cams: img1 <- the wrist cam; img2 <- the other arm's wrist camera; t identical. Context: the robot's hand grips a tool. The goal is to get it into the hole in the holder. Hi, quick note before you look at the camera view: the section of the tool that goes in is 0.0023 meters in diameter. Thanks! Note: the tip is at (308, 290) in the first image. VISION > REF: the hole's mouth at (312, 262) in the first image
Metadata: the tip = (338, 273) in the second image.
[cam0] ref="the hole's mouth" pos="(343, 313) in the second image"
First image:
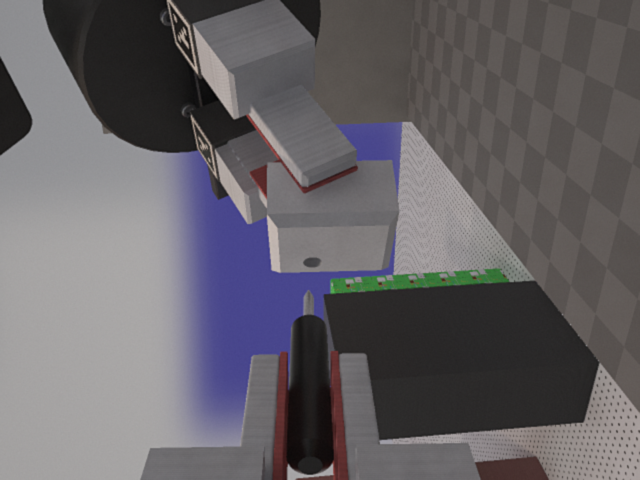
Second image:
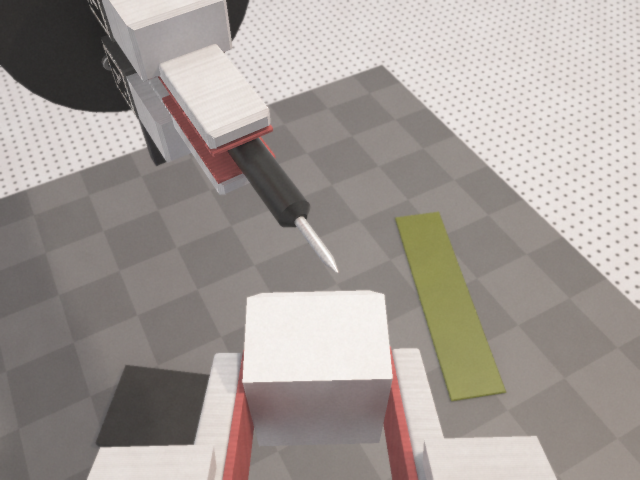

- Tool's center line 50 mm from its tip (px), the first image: (310, 444)
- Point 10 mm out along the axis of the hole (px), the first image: (314, 298)
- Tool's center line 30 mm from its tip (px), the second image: (263, 172)
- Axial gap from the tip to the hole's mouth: 8 mm
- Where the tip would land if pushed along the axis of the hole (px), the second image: (340, 310)
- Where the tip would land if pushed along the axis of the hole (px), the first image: (307, 261)
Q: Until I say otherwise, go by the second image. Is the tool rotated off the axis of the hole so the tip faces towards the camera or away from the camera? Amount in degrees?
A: Away, 3°
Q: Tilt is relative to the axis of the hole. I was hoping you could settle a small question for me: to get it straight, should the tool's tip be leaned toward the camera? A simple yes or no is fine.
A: Yes
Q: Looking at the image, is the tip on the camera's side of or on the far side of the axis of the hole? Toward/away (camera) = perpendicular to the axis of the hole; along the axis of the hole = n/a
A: Camera's side
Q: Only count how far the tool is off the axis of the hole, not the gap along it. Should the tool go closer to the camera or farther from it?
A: Farther
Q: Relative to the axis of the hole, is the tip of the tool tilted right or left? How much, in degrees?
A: Right, 30°
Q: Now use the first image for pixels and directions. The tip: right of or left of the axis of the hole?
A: Left
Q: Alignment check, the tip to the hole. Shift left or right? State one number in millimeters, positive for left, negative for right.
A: -1
